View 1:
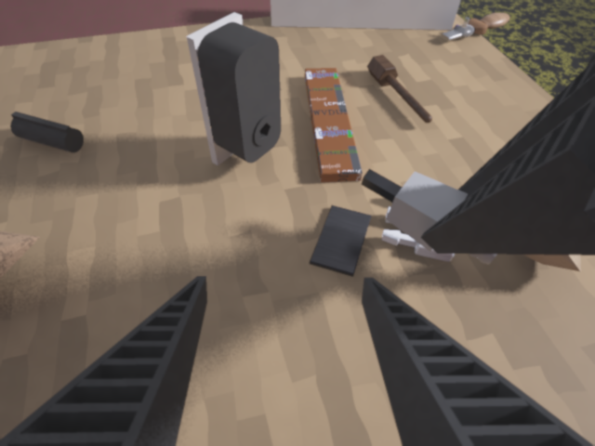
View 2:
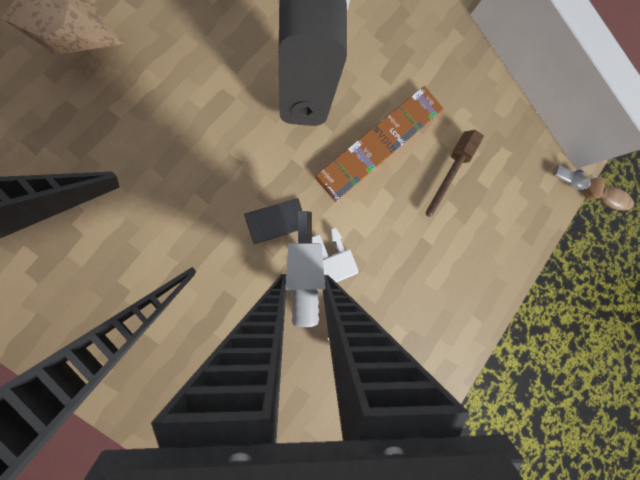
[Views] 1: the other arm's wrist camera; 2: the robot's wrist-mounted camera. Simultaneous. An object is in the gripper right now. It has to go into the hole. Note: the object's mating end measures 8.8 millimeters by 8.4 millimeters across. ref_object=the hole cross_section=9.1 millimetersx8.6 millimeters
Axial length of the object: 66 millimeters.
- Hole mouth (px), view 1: [265, 131]
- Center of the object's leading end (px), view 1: [365, 176]
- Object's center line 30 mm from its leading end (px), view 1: [421, 208]
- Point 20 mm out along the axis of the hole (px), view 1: [293, 145]
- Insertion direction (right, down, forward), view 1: [-0.79, -0.48, 0.38]
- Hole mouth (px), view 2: [305, 111]
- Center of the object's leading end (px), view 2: [304, 211]
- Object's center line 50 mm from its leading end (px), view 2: [304, 296]
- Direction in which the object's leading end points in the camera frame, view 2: [-0.01, -1.00, -0.03]
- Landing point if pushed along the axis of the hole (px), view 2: [305, 106]
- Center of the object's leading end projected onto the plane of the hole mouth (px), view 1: [264, 124]
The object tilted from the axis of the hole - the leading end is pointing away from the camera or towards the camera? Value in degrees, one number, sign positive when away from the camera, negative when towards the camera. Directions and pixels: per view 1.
-5
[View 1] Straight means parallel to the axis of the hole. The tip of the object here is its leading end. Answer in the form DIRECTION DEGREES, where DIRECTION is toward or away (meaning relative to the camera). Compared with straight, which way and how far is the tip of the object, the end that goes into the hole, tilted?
toward 5
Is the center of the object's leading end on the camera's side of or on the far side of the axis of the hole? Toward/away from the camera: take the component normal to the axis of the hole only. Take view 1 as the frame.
Camera's side
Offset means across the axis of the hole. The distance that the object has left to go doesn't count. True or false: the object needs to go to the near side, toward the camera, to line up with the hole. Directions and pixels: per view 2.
False
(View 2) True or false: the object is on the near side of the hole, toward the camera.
True
